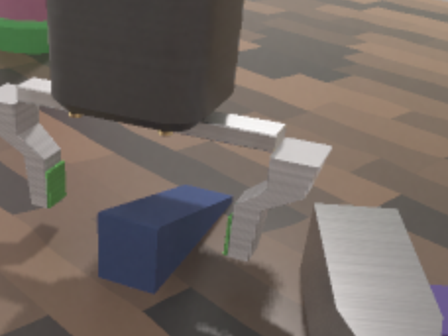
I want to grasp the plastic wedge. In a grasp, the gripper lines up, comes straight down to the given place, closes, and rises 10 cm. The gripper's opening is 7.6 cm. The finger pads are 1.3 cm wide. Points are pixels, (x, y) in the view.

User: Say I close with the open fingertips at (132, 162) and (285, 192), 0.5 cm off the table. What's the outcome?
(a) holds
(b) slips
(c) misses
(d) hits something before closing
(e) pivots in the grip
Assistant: c
